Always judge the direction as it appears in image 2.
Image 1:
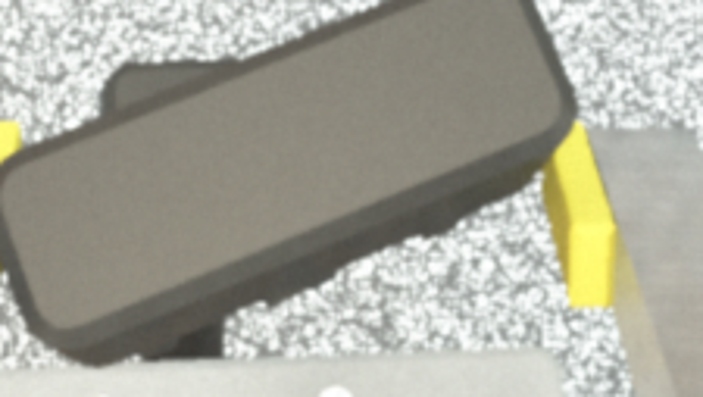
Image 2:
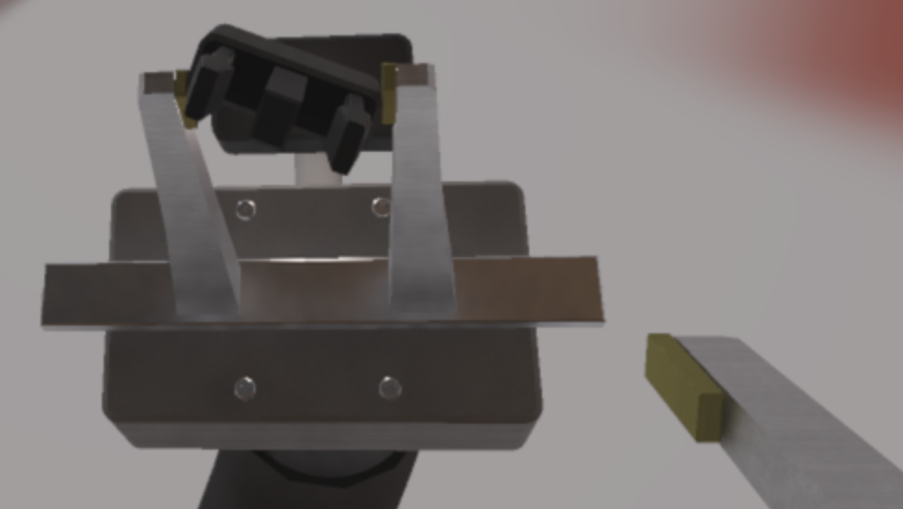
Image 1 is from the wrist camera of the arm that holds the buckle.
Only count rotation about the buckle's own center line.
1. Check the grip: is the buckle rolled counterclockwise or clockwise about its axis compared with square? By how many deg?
clockwise, 22 degrees
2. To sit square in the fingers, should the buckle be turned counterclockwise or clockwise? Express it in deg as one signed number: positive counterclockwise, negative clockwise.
22
